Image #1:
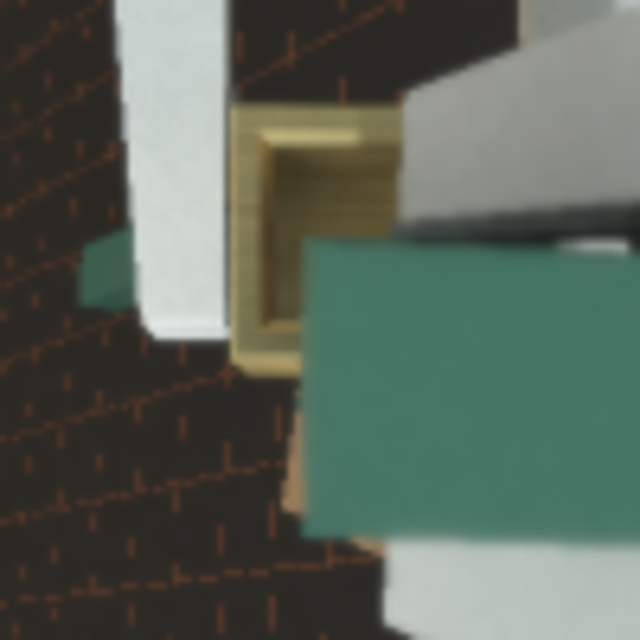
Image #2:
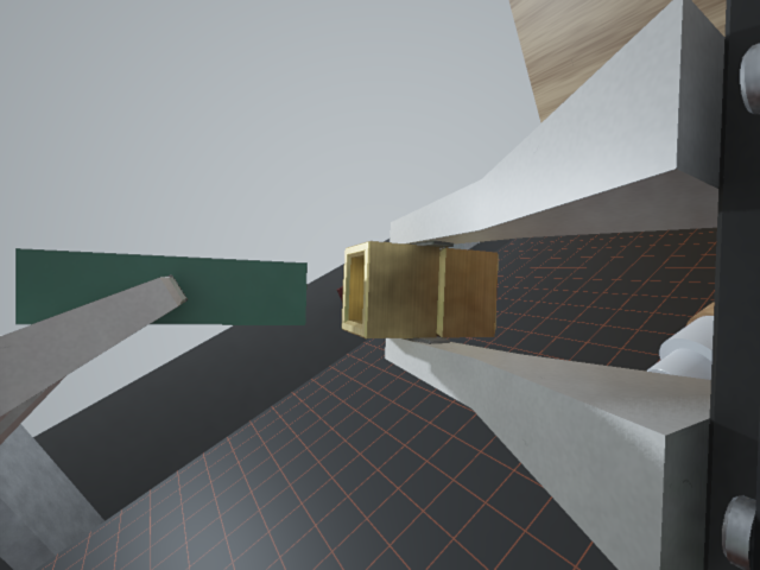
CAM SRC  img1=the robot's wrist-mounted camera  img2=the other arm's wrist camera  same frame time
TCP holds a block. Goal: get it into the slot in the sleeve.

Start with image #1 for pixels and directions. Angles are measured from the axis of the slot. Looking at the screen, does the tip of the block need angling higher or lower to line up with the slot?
Lower
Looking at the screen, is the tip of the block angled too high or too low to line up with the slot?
Too high
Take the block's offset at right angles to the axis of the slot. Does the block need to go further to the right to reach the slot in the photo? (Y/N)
N
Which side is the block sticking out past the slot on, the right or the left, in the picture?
right
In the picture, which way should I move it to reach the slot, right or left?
left
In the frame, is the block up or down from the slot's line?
It's down from the line in the frame.
